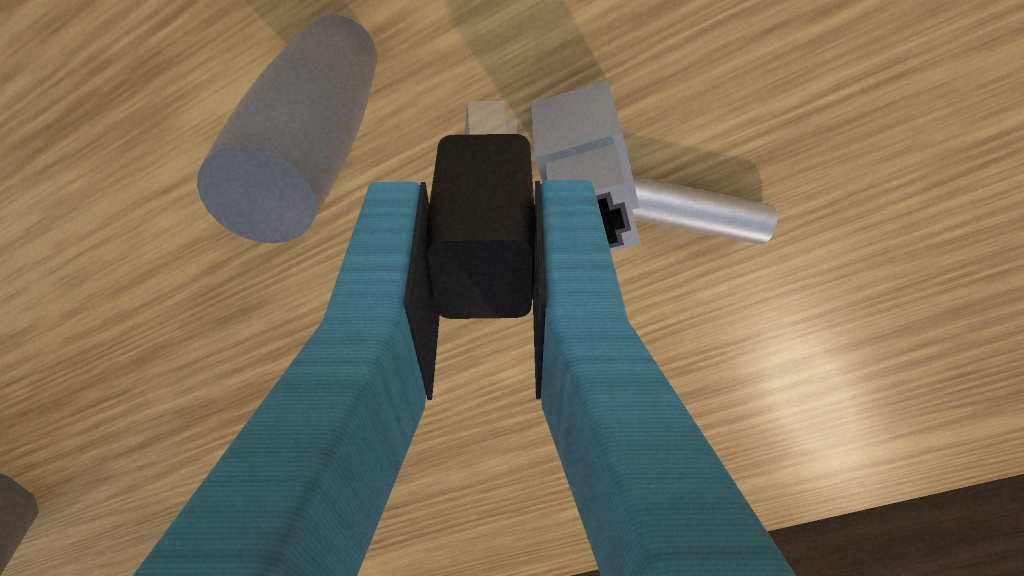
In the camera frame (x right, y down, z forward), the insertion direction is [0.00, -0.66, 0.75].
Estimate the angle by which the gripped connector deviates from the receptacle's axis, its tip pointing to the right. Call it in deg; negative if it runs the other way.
0

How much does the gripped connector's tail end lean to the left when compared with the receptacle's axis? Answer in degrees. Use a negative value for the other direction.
0

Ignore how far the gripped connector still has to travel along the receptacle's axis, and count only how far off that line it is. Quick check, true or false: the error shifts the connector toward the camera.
True

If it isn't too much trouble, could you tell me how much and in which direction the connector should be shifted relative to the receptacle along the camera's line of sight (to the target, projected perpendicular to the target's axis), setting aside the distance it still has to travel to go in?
24.0 mm away from the camera

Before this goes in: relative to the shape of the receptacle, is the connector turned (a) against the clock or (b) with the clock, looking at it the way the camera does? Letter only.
b

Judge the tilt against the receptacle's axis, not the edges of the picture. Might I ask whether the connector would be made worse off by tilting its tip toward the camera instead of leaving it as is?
Yes

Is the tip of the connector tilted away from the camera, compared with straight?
No

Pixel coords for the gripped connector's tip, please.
(487, 129)

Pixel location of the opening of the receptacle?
(596, 224)

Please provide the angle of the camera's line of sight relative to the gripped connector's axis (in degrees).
29°

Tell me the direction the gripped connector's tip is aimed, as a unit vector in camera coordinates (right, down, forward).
[-0.01, -0.69, 0.72]

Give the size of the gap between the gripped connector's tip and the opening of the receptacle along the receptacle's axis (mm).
0.4 mm

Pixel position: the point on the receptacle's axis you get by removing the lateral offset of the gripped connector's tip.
(596, 225)

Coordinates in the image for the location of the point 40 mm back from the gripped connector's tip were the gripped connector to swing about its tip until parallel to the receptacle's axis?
(478, 268)
